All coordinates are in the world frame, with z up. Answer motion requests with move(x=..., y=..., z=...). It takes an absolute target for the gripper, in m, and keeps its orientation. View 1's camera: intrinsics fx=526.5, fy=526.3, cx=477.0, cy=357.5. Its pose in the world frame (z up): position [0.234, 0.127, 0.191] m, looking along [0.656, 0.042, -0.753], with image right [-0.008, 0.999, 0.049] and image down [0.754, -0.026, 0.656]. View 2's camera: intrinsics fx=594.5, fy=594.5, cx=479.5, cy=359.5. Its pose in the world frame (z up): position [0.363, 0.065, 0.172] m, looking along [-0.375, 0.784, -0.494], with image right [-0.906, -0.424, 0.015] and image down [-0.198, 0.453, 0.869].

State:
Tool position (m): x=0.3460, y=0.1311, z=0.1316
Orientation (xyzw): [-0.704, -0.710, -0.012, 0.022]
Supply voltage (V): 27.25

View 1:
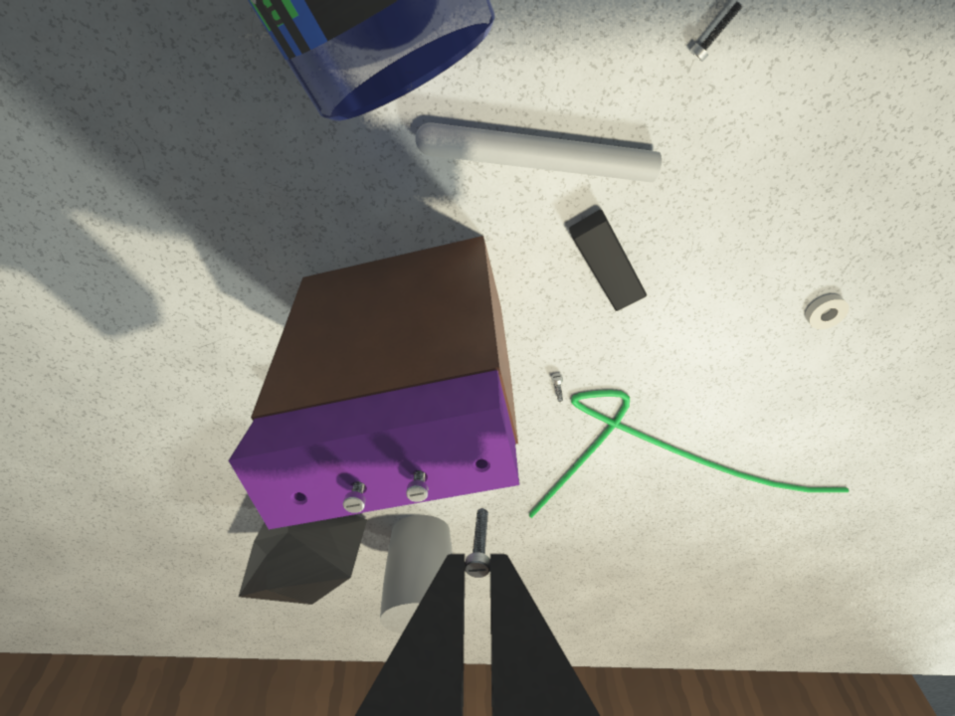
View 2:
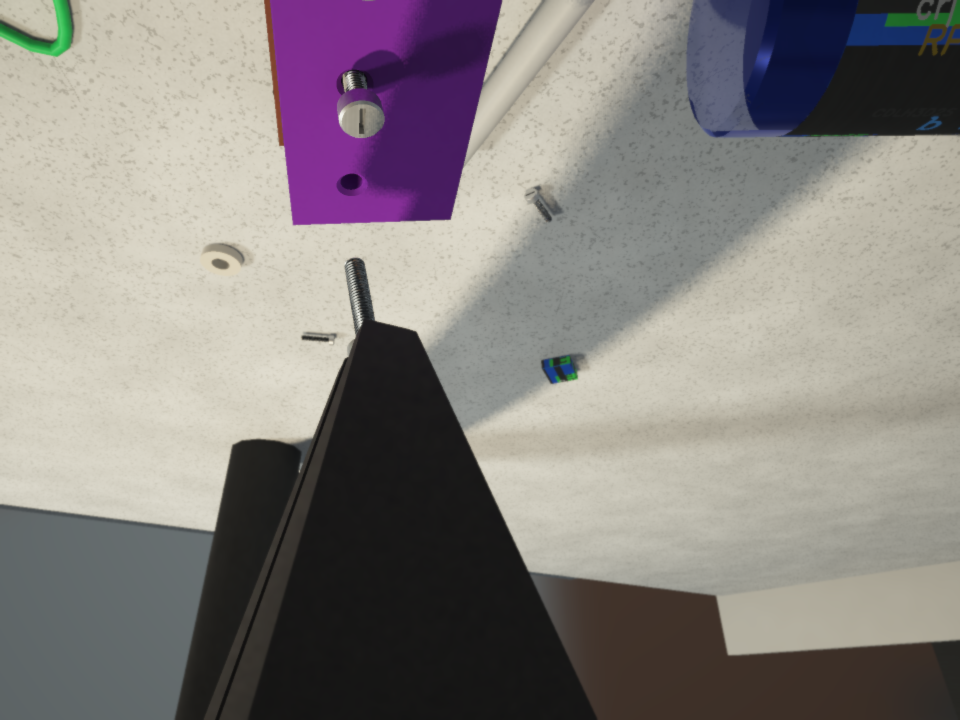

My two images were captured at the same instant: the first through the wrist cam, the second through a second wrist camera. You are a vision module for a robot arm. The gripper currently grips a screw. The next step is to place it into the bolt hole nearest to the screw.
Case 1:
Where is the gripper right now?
x=0.3460, y=0.1311, z=0.1316
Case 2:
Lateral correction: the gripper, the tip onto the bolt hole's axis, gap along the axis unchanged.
move(x=0.3444, y=0.1310, z=0.1312)
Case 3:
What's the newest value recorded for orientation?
[-0.704, -0.710, -0.012, 0.022]
